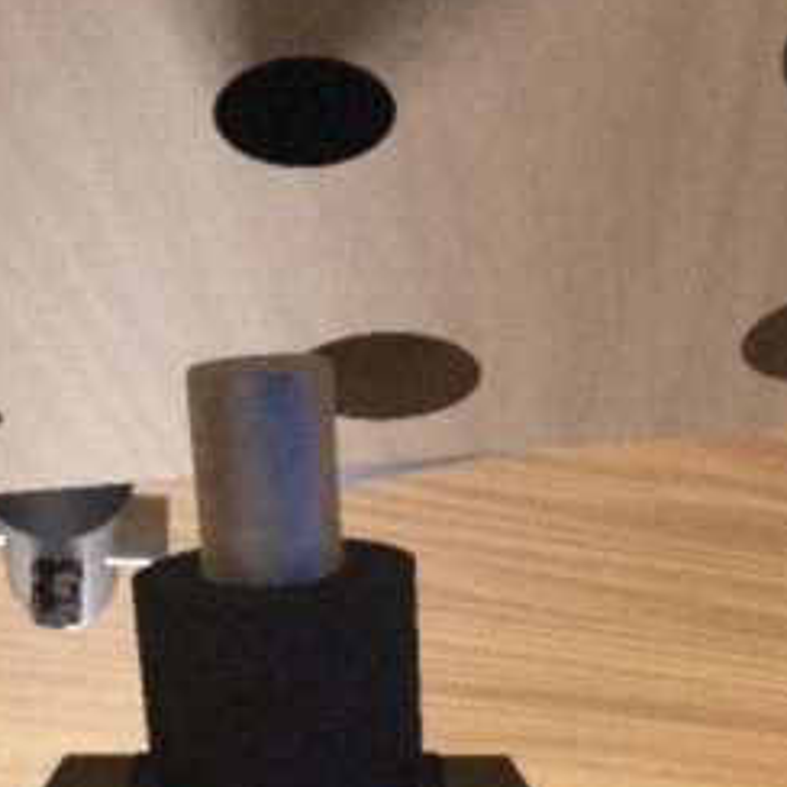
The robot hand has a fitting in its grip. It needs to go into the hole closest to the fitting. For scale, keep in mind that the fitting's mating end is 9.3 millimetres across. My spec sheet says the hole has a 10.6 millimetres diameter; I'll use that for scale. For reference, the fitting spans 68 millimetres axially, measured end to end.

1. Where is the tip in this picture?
[258, 362]
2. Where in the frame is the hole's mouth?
[304, 115]
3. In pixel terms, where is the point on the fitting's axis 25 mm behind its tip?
[285, 739]
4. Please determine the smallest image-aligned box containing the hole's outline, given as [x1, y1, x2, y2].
[213, 55, 396, 168]
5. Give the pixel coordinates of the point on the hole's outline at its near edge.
[306, 55]
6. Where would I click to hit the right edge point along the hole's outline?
[396, 115]
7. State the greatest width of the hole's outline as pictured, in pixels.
184 px
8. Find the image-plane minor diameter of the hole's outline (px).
112 px
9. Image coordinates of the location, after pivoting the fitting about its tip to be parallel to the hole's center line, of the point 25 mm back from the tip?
[256, 750]
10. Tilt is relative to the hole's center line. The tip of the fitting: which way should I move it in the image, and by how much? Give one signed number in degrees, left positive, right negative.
-4°
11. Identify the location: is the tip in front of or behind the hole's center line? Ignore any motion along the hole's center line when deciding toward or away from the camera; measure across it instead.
behind
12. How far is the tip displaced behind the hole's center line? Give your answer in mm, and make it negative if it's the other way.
10.7
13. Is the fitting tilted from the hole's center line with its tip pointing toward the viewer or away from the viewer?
toward
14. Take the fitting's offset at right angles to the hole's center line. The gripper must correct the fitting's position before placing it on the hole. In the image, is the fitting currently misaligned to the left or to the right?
To the left
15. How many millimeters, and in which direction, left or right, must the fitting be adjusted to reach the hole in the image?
2.7 mm, right
